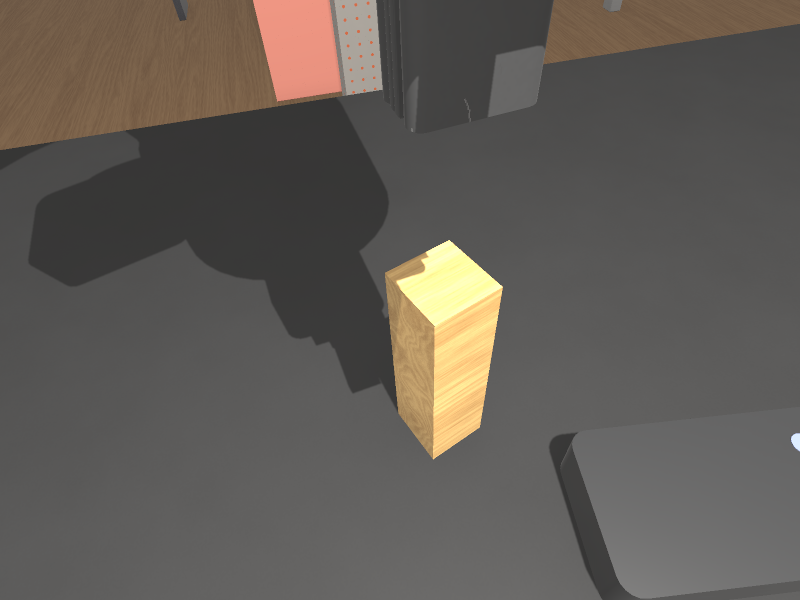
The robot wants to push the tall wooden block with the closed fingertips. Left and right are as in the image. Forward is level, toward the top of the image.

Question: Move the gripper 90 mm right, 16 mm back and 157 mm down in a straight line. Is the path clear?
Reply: No
